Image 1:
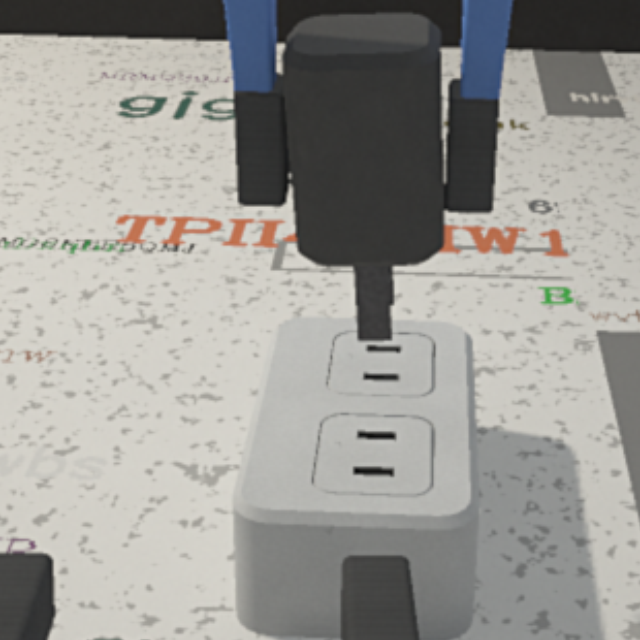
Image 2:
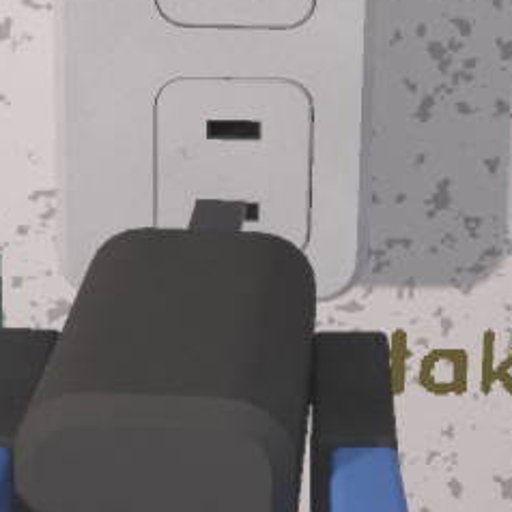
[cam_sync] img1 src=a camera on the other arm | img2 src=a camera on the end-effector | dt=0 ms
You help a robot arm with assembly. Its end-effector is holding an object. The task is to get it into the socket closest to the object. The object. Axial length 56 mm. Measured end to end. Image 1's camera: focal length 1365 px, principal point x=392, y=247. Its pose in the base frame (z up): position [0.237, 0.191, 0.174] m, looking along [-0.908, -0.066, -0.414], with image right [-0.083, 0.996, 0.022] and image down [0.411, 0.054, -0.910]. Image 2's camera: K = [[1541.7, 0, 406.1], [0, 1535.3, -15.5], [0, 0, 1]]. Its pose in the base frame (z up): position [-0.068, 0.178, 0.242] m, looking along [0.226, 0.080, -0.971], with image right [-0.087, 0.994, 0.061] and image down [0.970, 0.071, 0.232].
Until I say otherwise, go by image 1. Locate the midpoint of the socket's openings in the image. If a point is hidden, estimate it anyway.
x=375, y=452

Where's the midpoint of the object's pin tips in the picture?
x=376, y=322

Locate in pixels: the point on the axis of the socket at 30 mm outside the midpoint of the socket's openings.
x=377, y=316

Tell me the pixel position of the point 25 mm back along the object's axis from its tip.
x=370, y=201

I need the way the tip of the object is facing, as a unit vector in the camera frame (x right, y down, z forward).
[0.04, 0.88, 0.46]

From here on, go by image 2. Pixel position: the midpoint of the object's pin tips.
x=221, y=249

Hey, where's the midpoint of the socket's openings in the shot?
x=233, y=171

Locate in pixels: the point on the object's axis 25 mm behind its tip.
x=195, y=348

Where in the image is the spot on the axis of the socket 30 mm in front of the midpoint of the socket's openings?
x=222, y=253

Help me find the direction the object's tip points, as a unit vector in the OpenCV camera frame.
[0.00, -0.29, 0.96]

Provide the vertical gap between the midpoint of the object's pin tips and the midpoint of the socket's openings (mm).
28.7

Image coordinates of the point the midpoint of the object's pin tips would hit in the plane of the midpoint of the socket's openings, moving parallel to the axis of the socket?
x=232, y=171

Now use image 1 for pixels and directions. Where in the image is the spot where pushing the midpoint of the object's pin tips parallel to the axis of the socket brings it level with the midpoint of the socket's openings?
x=374, y=452

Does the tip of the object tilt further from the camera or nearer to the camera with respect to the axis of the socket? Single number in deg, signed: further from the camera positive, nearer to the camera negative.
3

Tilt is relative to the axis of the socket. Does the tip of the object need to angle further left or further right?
Further left

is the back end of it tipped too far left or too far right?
left

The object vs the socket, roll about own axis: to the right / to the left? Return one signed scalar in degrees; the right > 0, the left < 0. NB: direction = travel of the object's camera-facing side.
0

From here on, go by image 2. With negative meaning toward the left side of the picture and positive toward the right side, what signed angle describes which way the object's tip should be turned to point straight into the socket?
-3°

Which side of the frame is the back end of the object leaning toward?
Left
